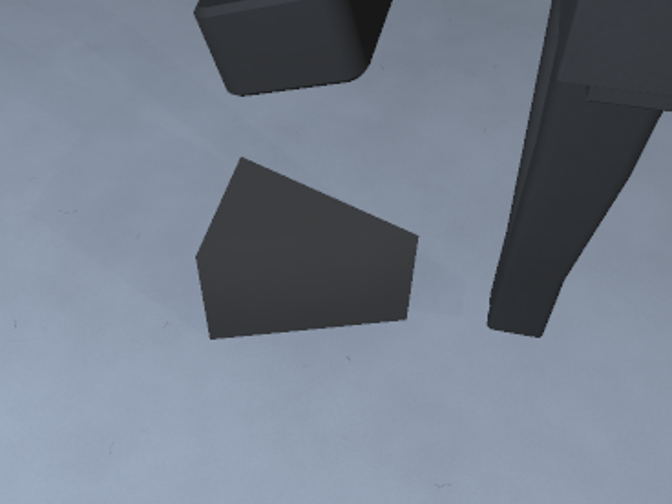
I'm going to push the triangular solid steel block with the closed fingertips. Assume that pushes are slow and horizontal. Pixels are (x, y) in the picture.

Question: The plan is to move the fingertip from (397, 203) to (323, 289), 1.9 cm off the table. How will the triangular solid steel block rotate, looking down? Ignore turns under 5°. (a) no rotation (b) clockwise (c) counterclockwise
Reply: b
